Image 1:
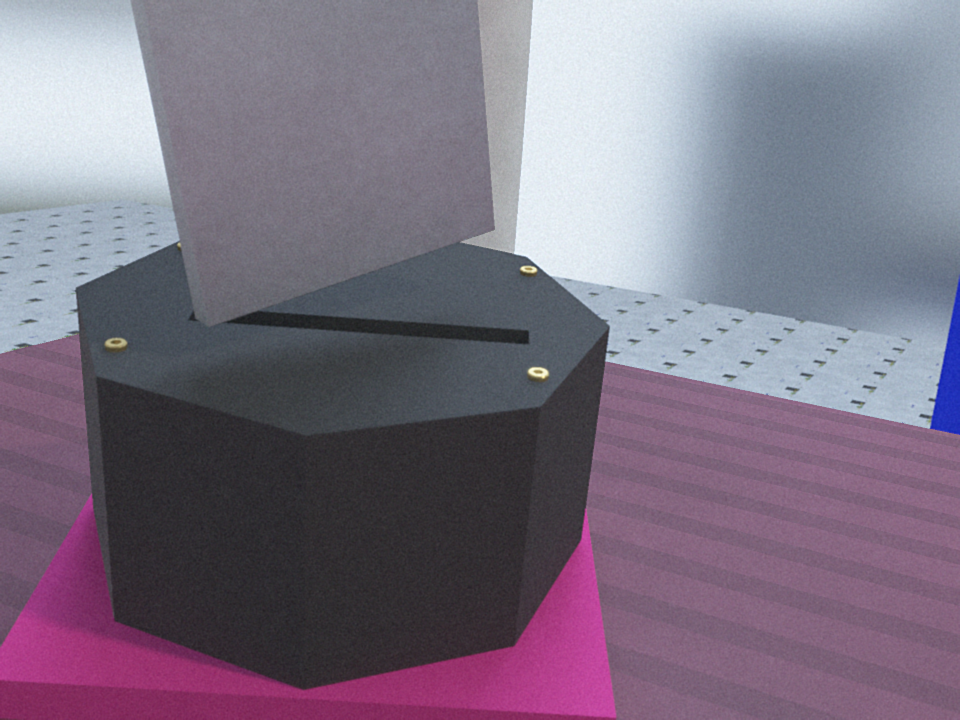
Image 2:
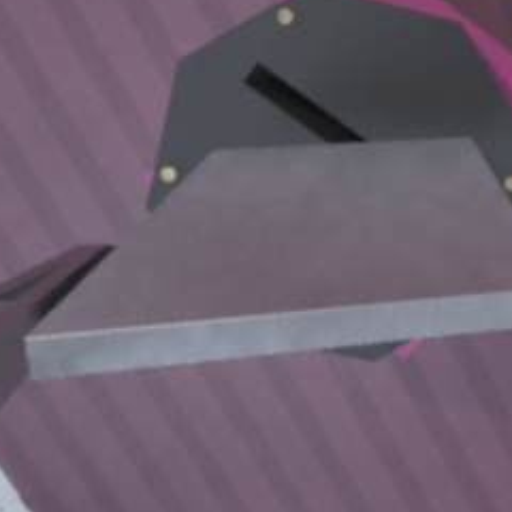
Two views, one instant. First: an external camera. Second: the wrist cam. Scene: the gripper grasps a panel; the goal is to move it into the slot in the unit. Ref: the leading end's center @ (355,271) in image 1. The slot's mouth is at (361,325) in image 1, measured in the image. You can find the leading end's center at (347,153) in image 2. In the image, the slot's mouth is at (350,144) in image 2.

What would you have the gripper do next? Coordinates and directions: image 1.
Swing the panel's rear end 9 deg right, pivoting on its leading end. Twist it 38 deg clockwise, as seen from its rear end. Move the panel 0.001 m right. Then slide it straight in.
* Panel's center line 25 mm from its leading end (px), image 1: (338,147)
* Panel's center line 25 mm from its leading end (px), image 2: (342,179)
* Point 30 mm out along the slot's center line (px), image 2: (327,164)
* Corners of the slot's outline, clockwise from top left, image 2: (257,61), (454,203), (439,223), (242,82)
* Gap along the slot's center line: 0.011 m
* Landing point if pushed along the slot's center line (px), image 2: (355,146)
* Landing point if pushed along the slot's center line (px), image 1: (354,325)
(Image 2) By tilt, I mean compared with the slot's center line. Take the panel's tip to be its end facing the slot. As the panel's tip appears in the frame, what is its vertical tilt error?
Tip tilted up
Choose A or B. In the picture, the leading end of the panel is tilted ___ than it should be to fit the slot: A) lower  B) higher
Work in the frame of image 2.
B
